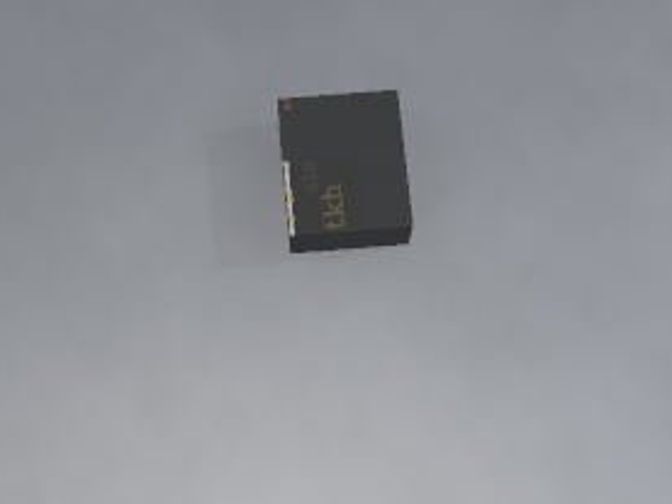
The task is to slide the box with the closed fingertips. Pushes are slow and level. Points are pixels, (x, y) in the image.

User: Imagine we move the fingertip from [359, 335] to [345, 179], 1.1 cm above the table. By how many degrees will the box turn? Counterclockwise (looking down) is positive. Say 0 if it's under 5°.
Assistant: 0
